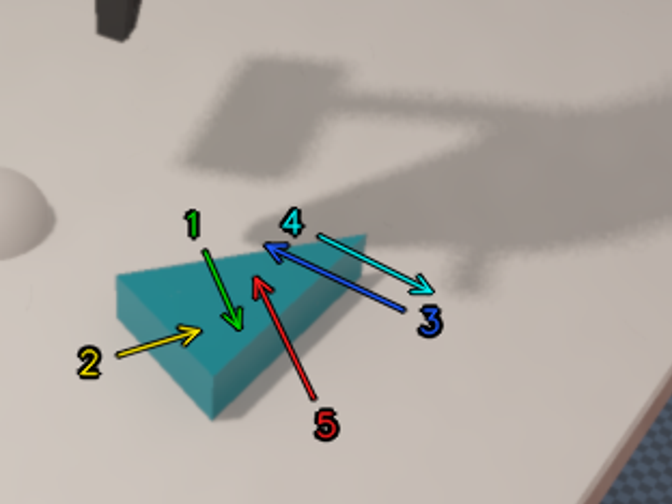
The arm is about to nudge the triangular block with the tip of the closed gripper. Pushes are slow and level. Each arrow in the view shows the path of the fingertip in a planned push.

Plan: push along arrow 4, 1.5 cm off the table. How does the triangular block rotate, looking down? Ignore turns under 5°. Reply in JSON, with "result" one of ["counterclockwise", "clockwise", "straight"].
{"result": "clockwise"}

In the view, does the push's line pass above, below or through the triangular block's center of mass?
Above it

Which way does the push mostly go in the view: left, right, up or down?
right

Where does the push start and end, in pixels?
From (319, 236) to (430, 291)
